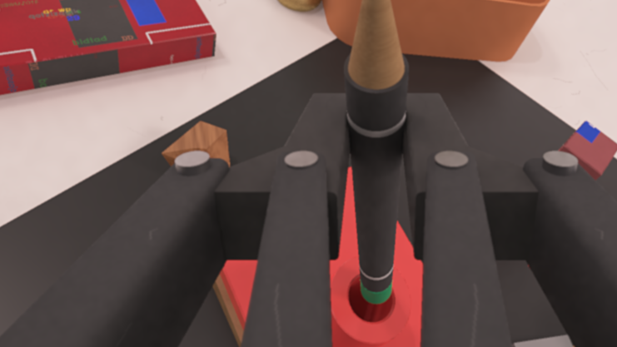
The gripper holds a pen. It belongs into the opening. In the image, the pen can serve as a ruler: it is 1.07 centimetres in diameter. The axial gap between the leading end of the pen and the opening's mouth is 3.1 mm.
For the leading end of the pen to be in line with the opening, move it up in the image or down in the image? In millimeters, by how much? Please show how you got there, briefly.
Leading end at [376, 289], opening at [371, 297]
Gap along the axis ≈ 3.1 mm
Pushed straight in, it lands at [373, 291]
Its miss has a component of 5.6 px up in the image
Scale that way ≈ 2.87 px/mm
Offset = 5.6 / 2.87 = 2.0 mm
Answer: down, 2.0 mm
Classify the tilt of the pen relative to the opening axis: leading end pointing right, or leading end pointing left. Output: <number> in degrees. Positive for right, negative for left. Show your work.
Leading end at [376, 289]
50 mm back along its center line: [376, 230]
If it were straight, that would be at [439, 231]
The difference has a component of 59.5 px left
At about 3.44 px/mm, that's 59.5 / 3.44 = 17.3 mm
Its tail end leans asin(17.3 / 50) = 20° that way, so its leading end points right
Answer: 20
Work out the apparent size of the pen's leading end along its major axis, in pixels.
25 px
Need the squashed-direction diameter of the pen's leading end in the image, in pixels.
25 px
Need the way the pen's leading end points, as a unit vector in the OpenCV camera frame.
[0.00, 0.59, 0.81]
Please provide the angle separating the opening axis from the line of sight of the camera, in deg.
26°
